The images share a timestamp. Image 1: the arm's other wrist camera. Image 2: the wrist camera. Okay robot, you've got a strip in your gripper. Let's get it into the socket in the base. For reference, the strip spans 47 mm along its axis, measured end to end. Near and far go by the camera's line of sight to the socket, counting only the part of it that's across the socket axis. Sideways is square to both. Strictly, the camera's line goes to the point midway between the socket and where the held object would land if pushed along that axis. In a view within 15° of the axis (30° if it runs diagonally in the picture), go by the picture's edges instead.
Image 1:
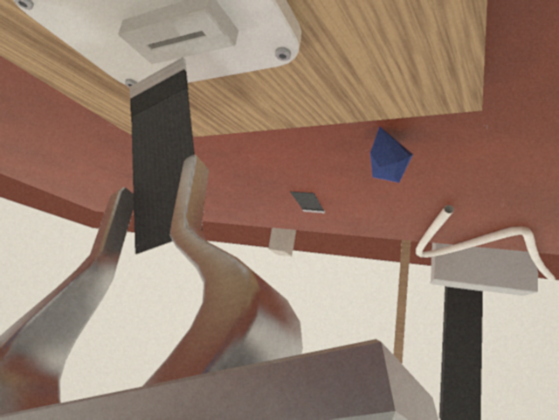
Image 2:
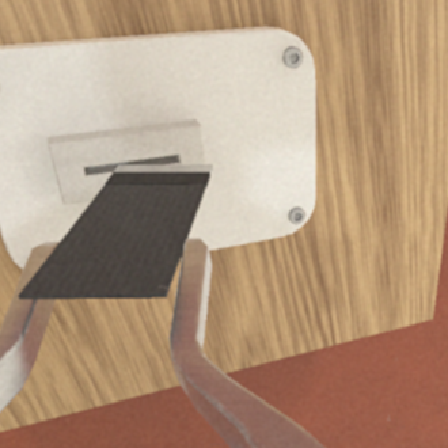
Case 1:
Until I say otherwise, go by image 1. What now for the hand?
Swing the strip's tail end 14° left and 16° away from the camera, pivoting on its tip. Shift the strip 2.2 mm right and 5.2 mm toward the camera. Then guide it straight in.
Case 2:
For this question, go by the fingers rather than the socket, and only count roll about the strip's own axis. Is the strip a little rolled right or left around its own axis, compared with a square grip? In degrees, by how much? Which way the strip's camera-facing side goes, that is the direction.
right, 1°
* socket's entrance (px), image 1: (175, 41)
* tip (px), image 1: (156, 73)
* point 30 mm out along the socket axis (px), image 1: (146, 146)
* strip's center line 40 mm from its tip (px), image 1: (165, 211)
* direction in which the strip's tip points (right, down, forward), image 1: [-0.18, -0.91, 0.38]
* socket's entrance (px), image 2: (133, 165)
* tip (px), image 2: (166, 167)
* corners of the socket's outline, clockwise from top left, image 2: (83, 168), (179, 154), (180, 163), (85, 176)
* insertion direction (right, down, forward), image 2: [-0.38, -0.51, 0.78]
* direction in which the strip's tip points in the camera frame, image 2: [-0.02, -0.53, 0.85]
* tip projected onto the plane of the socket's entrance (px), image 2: (159, 154)
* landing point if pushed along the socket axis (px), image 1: (163, 48)
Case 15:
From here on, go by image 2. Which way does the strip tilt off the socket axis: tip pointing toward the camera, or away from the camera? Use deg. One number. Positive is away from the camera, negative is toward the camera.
+7
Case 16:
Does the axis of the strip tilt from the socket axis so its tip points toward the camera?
no
